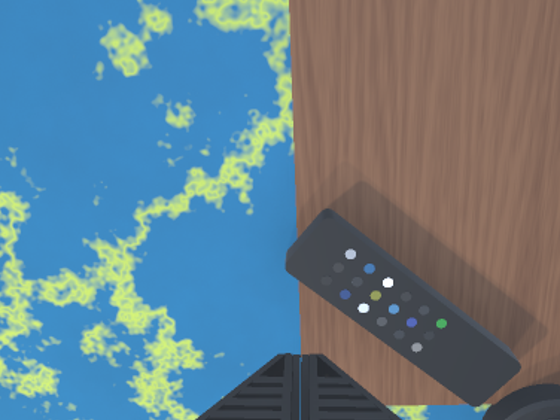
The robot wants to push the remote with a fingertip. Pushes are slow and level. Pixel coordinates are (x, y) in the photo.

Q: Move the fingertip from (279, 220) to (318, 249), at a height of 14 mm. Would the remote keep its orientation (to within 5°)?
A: Yes
